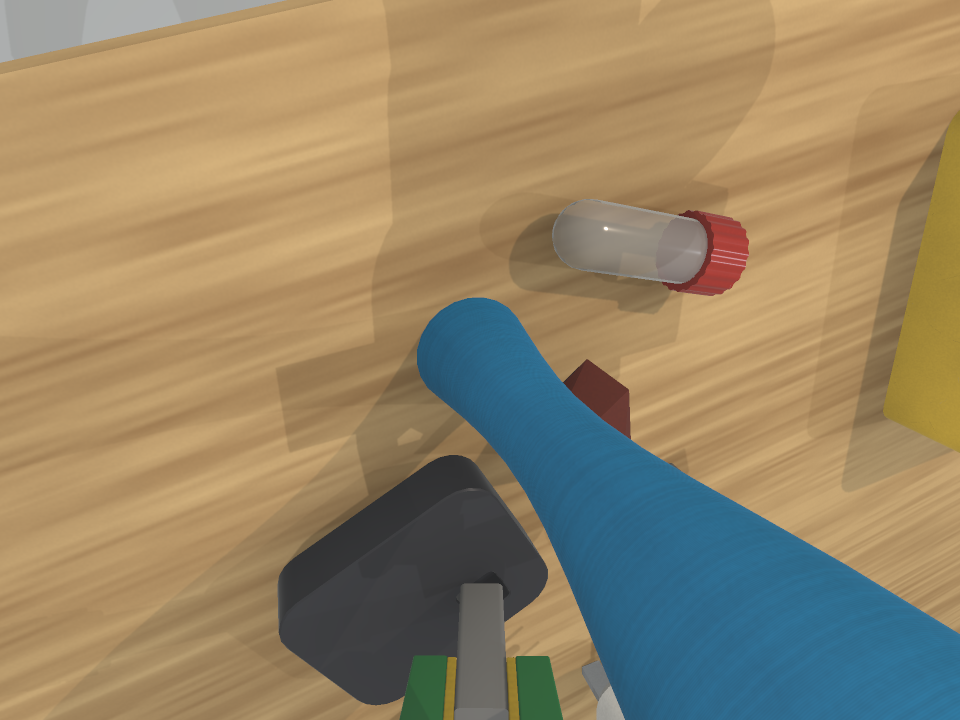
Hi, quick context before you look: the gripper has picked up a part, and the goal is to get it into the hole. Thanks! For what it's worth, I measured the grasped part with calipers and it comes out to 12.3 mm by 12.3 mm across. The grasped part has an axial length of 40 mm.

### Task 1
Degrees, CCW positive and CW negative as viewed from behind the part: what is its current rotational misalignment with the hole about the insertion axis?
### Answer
-31°

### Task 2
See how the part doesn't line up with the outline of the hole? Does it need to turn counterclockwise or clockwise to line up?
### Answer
counterclockwise

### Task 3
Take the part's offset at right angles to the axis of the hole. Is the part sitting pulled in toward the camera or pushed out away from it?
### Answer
Pulled in toward the camera, 2.9 mm.

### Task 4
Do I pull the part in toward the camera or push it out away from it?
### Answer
Push it out away from the camera, 2.9 mm.

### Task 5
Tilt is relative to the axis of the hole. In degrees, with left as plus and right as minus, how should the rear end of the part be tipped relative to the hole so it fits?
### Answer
-17°

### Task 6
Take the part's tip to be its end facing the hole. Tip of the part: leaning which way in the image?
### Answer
Right

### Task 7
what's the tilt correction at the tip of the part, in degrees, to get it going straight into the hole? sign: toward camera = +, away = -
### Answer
+11°

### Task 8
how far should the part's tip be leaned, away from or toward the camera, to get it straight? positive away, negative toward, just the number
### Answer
-11°

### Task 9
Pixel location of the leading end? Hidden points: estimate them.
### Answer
(481, 600)

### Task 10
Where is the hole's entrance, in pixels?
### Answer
(484, 595)

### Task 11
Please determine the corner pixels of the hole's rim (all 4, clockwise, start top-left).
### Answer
(454, 597), (492, 570), (512, 594), (476, 620)

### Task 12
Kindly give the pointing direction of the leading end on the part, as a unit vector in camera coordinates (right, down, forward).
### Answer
[0.00, -0.32, 0.95]

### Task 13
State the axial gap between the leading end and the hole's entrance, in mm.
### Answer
3.6 mm

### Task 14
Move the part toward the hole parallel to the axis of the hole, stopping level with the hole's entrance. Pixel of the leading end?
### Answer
(477, 591)

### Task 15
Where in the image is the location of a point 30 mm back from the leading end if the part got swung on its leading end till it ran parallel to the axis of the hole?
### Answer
(522, 691)
